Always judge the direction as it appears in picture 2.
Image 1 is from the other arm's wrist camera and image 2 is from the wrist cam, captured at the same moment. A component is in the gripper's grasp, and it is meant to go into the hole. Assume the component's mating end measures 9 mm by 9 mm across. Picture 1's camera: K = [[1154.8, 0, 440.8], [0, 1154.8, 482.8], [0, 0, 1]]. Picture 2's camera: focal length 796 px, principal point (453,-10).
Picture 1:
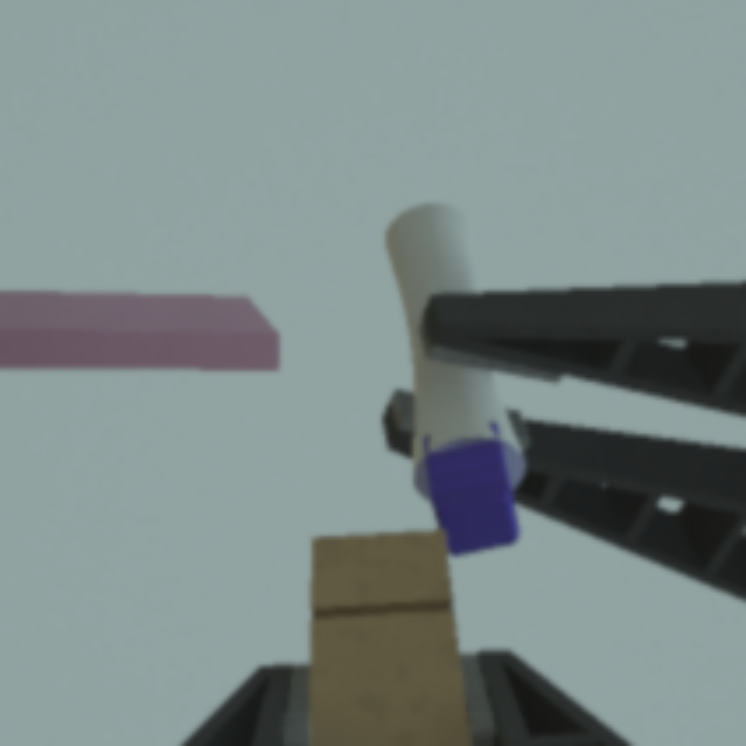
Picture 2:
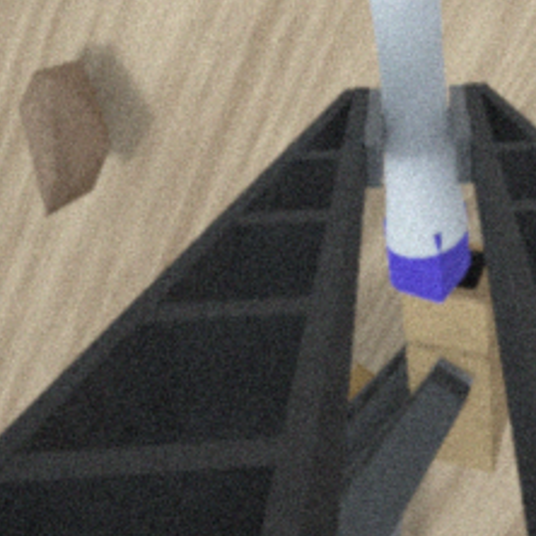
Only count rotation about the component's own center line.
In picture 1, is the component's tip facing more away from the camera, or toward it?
Toward

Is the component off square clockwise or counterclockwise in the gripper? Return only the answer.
Clockwise

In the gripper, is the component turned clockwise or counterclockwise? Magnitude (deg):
31° clockwise

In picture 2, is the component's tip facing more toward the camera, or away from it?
Away
